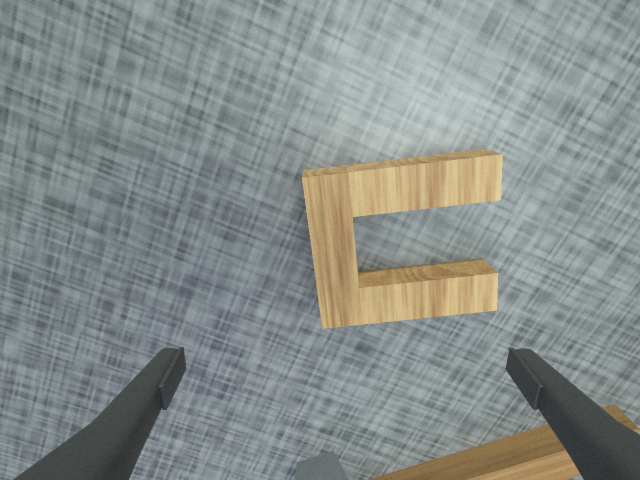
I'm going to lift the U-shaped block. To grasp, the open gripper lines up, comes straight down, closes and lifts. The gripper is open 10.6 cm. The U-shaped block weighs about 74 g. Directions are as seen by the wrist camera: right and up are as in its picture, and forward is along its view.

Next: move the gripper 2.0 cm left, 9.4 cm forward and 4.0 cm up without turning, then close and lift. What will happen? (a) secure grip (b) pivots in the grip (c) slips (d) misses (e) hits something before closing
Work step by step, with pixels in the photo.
Open fingertips: [205, 238] and [394, 238]
Their height above the table: 1.0 cm
Way in: clear.
The fingers overlap it by 1.2 cm from their tips.
Width at the pads: 2.3 cm
Once gripped, the pads press on it about 5° from head-on.
Weight: about 74 g
Center of mass: [389, 242], 3.3 cm horizontally from the middle of where it's gripped
The pads can hold that.
Answer: a

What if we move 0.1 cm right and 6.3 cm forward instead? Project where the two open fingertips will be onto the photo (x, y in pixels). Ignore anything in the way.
[231, 319] and [449, 319]

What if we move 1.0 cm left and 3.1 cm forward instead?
[186, 335] and [447, 335]

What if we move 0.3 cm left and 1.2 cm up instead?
[177, 321] and [498, 322]
